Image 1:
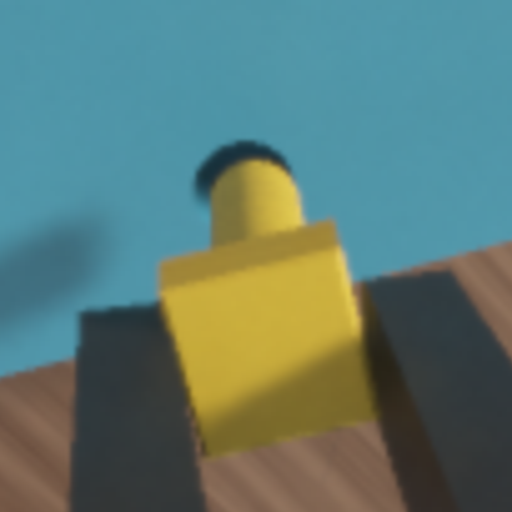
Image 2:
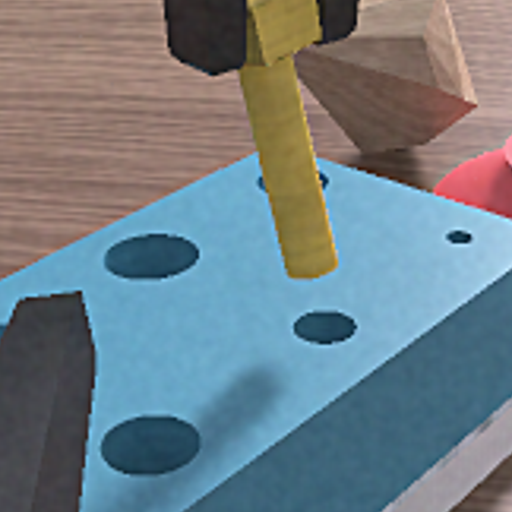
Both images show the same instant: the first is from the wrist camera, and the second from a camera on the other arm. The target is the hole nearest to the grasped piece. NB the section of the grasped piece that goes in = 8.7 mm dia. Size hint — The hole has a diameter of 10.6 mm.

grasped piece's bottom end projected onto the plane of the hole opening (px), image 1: [241, 163]
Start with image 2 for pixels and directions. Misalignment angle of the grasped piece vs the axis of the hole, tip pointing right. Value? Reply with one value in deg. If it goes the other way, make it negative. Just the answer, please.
12
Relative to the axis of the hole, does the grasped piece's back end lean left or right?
left
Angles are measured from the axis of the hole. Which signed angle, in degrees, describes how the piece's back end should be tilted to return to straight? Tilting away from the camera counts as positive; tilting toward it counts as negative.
-5°
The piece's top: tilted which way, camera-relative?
Away from the camera.
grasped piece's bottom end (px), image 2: [312, 268]
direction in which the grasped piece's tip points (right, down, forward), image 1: [-0.01, -0.37, 0.93]
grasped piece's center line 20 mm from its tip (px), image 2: [285, 154]
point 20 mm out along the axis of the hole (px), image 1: [270, 278]
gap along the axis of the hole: 10 mm
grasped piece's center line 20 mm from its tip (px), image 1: [260, 261]
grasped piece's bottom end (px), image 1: [254, 205]
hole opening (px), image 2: [324, 327]
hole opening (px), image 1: [243, 188]
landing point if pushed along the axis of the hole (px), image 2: [313, 320]
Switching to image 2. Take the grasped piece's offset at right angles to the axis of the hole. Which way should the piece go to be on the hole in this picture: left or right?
right
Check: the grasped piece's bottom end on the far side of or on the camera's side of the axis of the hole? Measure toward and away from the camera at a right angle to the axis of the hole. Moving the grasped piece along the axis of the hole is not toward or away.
far side
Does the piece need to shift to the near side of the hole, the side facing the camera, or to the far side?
near
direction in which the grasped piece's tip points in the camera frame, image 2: [0.18, 0.87, 0.46]
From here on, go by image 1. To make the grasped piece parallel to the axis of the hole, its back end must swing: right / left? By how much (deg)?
3° right
